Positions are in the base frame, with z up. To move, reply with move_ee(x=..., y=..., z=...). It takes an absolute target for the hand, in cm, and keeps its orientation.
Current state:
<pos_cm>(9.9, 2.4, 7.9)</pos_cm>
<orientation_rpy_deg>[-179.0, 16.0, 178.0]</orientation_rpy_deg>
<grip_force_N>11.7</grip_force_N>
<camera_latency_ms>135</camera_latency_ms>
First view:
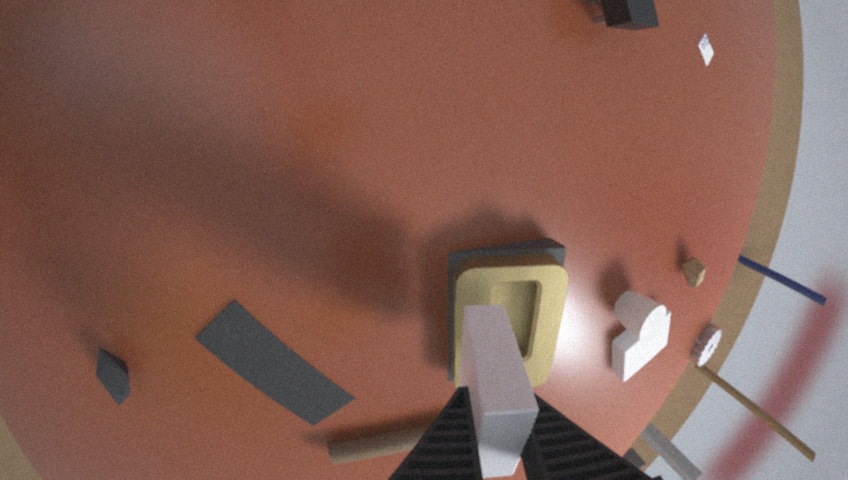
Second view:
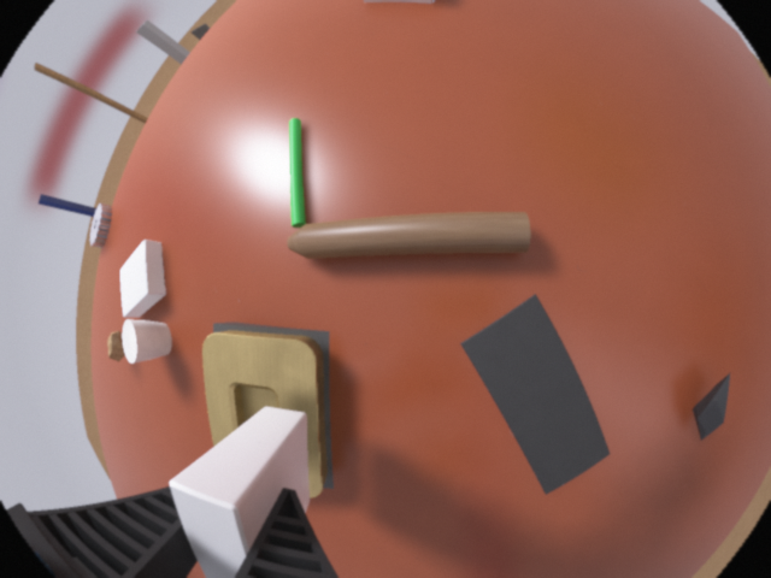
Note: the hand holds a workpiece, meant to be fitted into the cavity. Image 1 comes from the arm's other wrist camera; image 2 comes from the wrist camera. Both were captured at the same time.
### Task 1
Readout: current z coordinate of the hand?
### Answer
7.9 cm
